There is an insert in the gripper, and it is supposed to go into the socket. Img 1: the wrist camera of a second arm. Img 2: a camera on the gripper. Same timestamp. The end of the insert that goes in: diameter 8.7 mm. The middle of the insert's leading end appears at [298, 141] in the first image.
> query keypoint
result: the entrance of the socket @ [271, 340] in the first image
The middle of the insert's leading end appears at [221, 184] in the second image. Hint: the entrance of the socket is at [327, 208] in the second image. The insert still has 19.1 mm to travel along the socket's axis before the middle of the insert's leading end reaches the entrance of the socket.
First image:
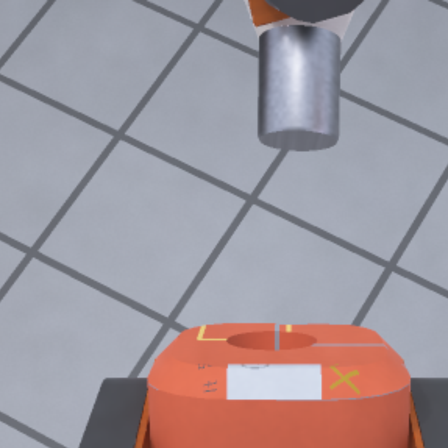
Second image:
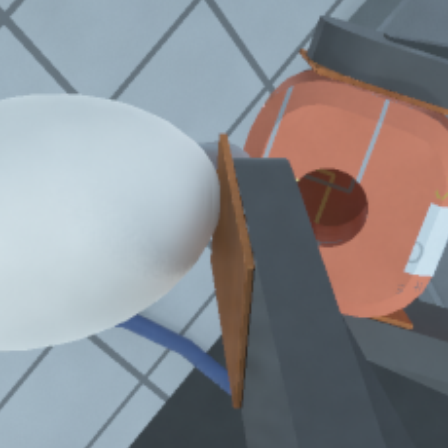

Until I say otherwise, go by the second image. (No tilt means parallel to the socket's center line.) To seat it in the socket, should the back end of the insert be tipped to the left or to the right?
right
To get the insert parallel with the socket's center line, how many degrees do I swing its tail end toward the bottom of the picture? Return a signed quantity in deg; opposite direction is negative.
+6.3
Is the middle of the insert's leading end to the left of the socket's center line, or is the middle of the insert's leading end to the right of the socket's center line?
Left
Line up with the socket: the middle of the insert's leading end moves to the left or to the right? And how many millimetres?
Right, 9.9 mm
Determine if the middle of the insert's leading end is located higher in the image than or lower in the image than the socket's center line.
Higher
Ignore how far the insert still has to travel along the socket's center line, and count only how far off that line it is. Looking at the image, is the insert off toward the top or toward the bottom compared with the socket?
It's off toward the top of the image.
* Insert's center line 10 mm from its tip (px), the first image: [299, 45]
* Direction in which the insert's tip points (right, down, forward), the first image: [-0.02, 1.00, 0.03]
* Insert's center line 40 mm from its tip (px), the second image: [12, 226]
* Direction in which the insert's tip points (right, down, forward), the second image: [0.41, -0.12, 0.90]
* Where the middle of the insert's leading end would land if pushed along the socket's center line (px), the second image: [241, 151]
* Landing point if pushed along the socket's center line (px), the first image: [298, 319]
